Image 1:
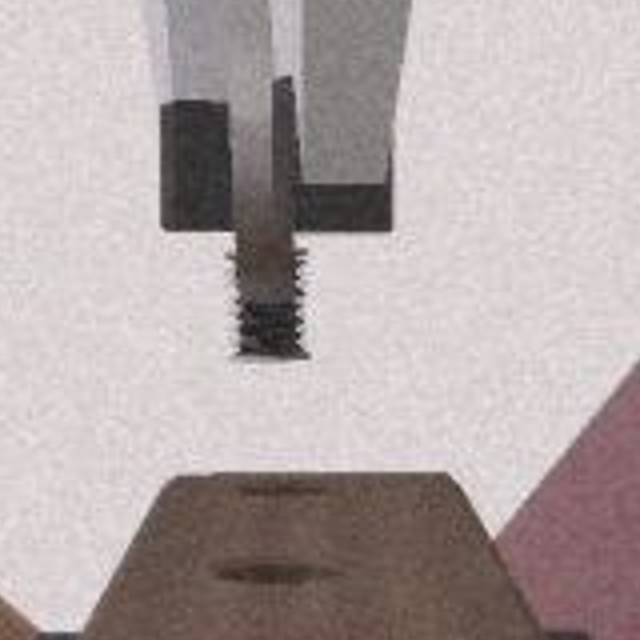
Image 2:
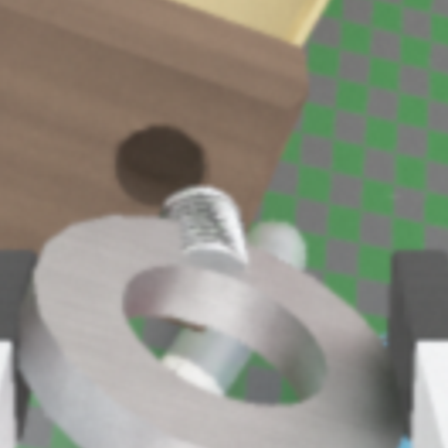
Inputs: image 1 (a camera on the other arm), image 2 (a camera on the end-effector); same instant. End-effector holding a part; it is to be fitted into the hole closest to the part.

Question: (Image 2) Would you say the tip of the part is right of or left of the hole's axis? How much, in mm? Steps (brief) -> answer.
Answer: Tip at (198, 225), hole at (159, 169)
Gap along the axis ≈ 13.5 mm
Pushed straight in, it lands at (200, 168)
Its miss has a component of 40.6 px right
Scale that way ≈ 8.35 px/mm
Offset = 40.6 / 8.35 = 4.9 mm
Answer: Right, 4.9 mm
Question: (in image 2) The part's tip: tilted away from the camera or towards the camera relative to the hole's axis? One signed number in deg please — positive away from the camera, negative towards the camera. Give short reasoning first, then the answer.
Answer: Tip at (198, 225)
30 mm back along its center line: (217, 389)
If it were straight, that would be at (194, 389)
The difference has a component of 0.2 px towards the camera
At about 9.37 px/mm, that's 0.2 / 9.37 = 0.0 mm
Its tail end leans asin(0.0 / 30) = 0° that way
Answer: 0
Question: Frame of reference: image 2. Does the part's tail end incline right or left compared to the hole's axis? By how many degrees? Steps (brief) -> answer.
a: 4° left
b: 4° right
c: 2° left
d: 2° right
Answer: Tip at (198, 225)
30 mm back along its center line: (217, 389)
If it were straight, that would be at (194, 389)
The difference has a component of 23.1 px right
At about 10.9 px/mm, that's 23.1 / 10.9 = 2.1 mm
Its tail end leans asin(2.1 / 30) = 4° that way, so its tip points left
Answer: b
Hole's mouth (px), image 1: (287, 487)
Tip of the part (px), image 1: (270, 361)
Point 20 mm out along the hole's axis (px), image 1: (286, 305)
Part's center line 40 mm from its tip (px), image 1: (261, 7)
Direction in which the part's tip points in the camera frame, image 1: [0.03, 1.00, -0.05]
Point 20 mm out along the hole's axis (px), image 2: (152, 257)
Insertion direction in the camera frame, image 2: [-0.02, -0.32, 0.95]
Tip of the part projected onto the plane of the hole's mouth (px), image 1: (270, 481)
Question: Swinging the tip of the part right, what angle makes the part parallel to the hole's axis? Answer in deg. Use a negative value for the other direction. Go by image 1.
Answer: -1
